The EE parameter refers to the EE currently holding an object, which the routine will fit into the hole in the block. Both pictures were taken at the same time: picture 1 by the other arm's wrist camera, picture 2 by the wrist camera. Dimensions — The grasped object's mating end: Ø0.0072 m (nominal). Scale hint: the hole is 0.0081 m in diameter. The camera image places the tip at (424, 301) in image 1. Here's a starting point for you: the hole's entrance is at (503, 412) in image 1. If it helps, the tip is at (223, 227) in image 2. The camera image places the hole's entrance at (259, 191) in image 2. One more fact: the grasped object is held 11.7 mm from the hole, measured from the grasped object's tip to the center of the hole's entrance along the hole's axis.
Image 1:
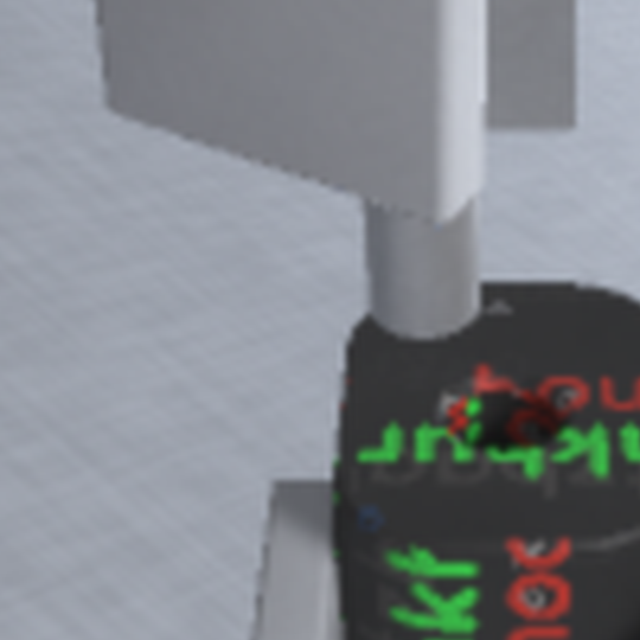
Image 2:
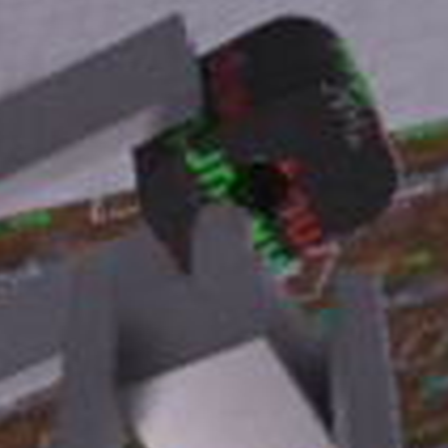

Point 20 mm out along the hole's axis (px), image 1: (503, 155)
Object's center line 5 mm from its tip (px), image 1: (422, 240)
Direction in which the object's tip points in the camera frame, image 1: [0.00, 0.73, 0.68]
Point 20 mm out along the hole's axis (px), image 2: (284, 280)
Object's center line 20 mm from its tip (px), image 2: (223, 335)
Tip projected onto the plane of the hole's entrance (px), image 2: (212, 177)
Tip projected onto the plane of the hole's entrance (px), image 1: (427, 448)
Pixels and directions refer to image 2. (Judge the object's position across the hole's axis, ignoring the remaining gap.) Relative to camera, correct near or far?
Far
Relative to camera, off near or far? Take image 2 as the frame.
Near
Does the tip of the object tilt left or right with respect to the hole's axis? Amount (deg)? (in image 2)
7 degrees right
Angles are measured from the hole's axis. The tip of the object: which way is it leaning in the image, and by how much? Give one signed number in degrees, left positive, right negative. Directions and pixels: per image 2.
-7°
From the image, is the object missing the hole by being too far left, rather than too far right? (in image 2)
Yes
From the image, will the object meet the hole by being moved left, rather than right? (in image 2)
No
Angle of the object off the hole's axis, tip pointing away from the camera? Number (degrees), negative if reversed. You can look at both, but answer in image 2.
-2
